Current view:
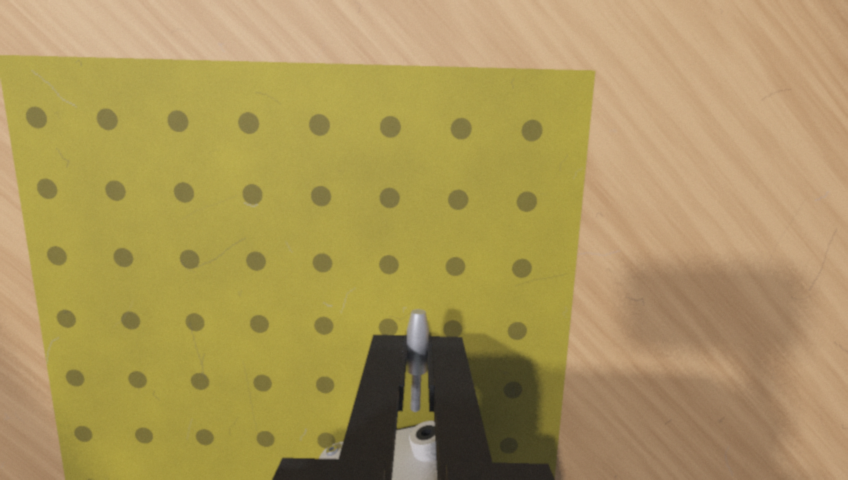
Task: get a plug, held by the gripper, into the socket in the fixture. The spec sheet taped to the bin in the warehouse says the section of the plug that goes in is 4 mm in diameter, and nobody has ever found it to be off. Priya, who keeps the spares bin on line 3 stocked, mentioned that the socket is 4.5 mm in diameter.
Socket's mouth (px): (426, 432)
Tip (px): (415, 409)
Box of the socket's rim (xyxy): [420, 428, 431, 436]
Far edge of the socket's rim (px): (425, 429)
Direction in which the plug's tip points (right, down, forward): [-0.03, 0.98, 0.20]
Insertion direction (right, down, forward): [0.23, 0.96, 0.17]
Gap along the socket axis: 12.5 mm
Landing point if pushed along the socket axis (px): (422, 436)
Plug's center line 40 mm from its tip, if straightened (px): (391, 319)
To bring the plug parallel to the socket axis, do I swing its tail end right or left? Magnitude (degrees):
Left, 15 deg
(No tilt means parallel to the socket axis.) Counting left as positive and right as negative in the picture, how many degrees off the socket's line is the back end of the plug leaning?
-15°
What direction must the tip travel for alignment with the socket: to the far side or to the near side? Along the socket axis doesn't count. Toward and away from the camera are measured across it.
Far side
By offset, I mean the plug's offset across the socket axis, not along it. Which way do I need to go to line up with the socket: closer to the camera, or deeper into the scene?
Deeper into the scene.
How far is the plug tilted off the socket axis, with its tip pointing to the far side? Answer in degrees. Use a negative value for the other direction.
4
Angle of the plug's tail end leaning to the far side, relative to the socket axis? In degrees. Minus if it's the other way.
-4
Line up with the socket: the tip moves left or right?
Right
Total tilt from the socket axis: 15 deg
